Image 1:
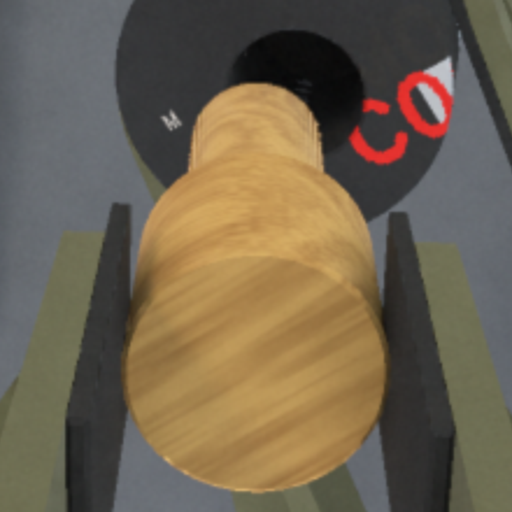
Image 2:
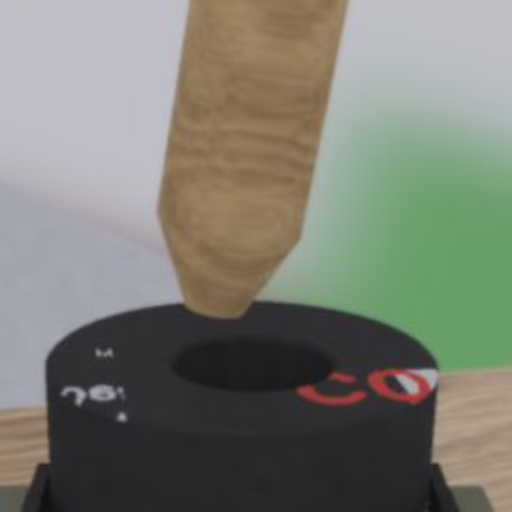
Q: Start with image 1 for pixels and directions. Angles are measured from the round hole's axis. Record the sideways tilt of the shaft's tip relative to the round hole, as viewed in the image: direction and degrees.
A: Left, 6°
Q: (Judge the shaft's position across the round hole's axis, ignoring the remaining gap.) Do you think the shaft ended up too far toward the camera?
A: No
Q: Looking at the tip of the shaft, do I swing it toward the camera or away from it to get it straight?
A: Toward
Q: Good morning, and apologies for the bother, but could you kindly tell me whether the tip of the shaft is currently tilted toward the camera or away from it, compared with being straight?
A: Away
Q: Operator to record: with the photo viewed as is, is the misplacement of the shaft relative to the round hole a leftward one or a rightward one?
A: Leftward
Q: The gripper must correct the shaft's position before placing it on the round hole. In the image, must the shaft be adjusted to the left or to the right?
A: To the right
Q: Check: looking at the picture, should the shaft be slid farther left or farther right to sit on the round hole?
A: Farther right
